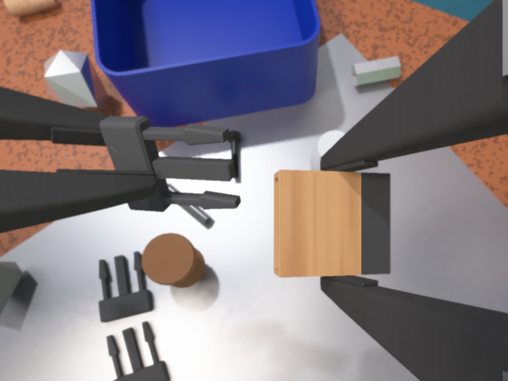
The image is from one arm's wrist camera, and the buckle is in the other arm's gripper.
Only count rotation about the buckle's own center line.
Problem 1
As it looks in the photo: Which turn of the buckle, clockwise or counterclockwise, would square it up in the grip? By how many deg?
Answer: 30° counterclockwise
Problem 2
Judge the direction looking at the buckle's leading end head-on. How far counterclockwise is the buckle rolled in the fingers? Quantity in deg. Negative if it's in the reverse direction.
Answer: -30
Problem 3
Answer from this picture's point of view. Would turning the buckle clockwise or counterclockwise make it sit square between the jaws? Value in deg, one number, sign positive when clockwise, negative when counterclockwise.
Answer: -30
